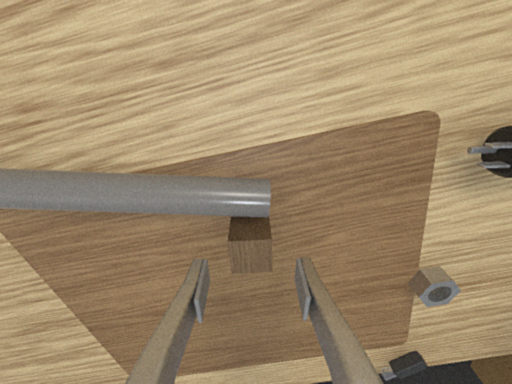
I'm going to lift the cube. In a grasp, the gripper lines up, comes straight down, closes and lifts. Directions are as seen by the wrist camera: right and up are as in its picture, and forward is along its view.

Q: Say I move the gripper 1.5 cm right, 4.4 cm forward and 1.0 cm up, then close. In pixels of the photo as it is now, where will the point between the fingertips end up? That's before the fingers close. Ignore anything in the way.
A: (272, 238)

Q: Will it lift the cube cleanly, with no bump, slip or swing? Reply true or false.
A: false
